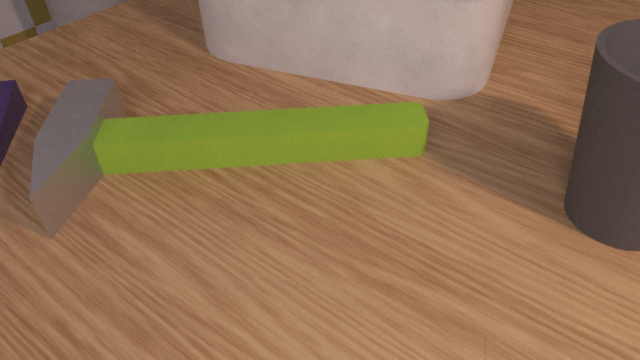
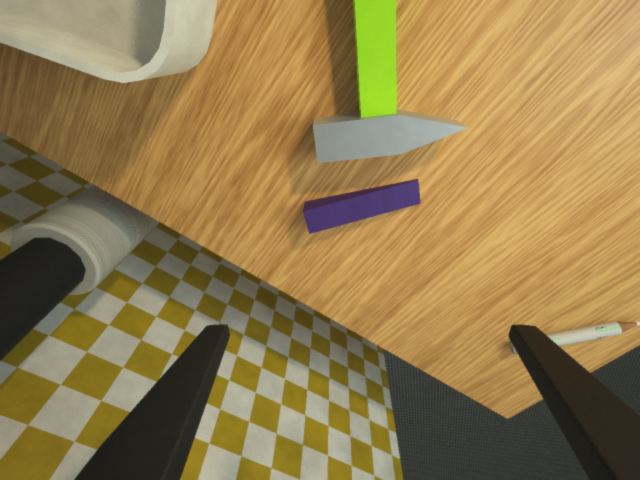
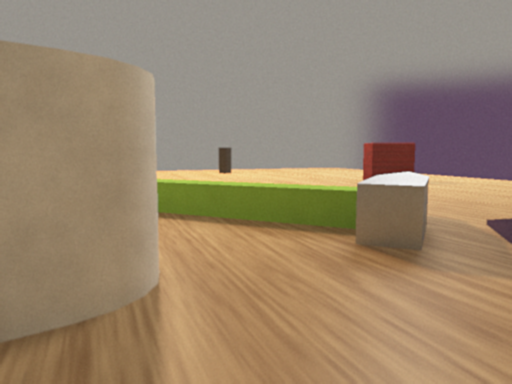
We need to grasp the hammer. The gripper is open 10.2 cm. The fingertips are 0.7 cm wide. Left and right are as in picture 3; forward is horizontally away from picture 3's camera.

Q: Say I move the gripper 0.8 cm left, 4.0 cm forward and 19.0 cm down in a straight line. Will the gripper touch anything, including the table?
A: Yes
